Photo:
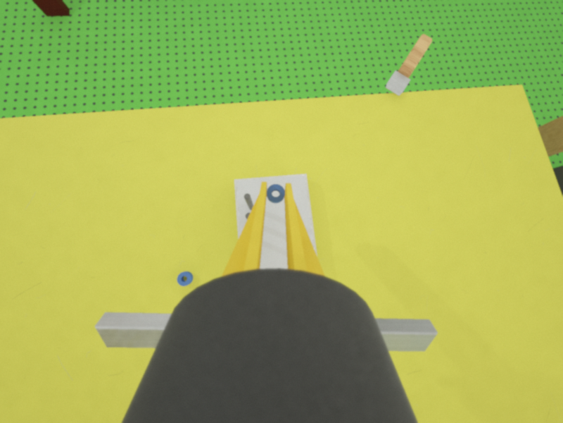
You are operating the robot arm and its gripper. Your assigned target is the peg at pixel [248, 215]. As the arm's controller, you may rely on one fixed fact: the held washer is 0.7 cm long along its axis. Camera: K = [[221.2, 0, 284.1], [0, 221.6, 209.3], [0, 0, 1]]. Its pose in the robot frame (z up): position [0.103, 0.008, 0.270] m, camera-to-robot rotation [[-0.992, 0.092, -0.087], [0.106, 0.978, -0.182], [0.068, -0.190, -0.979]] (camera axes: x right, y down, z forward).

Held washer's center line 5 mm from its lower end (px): (275, 193)

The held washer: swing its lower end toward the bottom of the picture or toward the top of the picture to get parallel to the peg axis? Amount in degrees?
Unclear from this view: probably between 6.0° up and 26.0° down. I'd look again from closer, or from another side.

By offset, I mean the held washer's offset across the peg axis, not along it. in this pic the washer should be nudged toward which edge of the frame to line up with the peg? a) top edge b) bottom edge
b

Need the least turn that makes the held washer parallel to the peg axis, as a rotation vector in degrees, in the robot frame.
[3, 0, 0]
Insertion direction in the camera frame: [-0.07, 0.19, 0.98]

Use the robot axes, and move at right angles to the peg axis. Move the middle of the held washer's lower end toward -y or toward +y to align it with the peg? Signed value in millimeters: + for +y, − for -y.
14.2

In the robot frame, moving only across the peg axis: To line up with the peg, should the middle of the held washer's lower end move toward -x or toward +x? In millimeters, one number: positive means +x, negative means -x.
25.2

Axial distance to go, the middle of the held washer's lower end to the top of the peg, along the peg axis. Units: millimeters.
Can't tell exactly when looking along the axis: roughly 7 to 28 mm. A side view would settle it.
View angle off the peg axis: 10.8°
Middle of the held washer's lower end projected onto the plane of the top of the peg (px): (275, 197)

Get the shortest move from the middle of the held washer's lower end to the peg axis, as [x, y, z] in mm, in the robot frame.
[25.2, 14.2, 0.0]
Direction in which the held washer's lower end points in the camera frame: [-0.07, 0.13, 0.99]
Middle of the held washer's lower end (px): (275, 194)
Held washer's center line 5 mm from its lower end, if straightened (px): (275, 193)

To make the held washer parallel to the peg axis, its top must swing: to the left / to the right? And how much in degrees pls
Hard to tell from this view: probably between 19.0° left and 12.0° right. A closer look or another angle would help.
